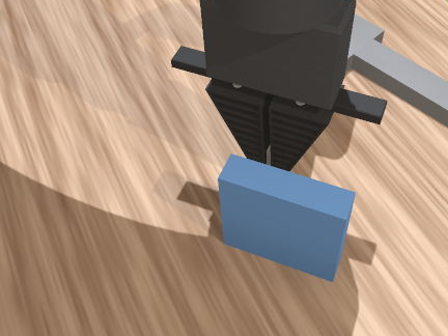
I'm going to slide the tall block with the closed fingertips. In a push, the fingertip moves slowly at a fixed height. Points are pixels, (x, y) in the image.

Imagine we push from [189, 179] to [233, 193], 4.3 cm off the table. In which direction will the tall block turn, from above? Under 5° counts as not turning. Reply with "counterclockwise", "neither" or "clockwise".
neither
